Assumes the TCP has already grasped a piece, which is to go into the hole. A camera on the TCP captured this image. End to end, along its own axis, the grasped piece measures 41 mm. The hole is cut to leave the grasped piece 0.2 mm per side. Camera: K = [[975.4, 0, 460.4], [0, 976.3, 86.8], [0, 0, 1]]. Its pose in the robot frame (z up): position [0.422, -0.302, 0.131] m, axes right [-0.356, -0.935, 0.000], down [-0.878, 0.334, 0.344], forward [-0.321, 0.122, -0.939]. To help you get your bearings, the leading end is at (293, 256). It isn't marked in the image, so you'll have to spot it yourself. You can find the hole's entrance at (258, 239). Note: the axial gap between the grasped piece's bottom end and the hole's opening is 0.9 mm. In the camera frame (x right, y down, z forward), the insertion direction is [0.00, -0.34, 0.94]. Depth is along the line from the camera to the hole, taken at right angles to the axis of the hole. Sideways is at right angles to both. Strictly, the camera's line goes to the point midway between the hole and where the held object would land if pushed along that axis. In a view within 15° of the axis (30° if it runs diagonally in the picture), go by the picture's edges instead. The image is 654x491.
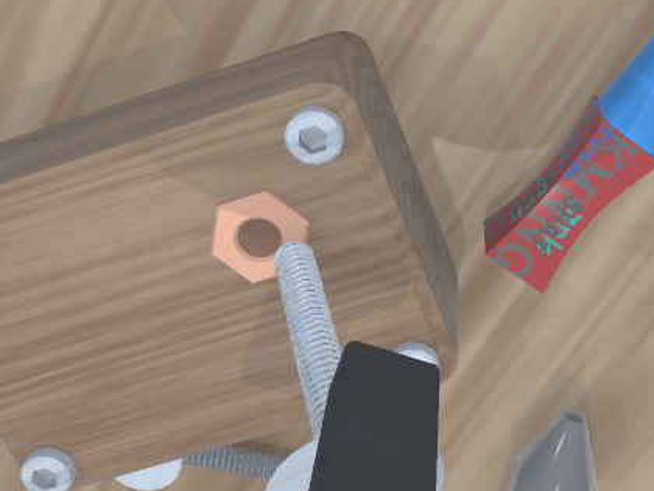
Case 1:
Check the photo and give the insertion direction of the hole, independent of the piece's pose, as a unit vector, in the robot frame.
[0.00, 0.00, -1.00]

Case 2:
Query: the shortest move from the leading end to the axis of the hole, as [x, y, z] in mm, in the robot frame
[3.2, 3.4, 0.0]

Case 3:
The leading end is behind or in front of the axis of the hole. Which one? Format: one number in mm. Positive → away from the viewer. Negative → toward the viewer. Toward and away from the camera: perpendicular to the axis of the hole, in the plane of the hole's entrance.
0.1

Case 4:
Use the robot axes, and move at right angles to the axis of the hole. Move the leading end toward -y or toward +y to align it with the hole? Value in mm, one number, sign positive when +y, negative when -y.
3.4

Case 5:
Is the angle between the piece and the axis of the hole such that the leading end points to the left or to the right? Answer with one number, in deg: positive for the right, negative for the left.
-20

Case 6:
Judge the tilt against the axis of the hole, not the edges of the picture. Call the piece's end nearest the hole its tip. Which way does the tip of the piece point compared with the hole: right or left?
Left

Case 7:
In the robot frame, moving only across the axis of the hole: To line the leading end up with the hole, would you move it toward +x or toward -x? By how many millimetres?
3.2 mm +x

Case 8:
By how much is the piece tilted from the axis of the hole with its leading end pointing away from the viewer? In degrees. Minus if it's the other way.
-3

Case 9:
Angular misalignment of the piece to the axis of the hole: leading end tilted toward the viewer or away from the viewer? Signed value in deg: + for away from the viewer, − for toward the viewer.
-3
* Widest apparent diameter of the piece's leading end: 40 px
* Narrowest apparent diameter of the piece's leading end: 30 px
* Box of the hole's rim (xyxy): [236, 220, 280, 259]
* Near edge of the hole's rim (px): (265, 221)
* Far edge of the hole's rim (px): (252, 257)
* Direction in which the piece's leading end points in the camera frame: [-0.30, -0.48, 0.82]
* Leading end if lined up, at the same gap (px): (257, 243)
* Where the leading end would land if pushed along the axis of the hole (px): (294, 252)
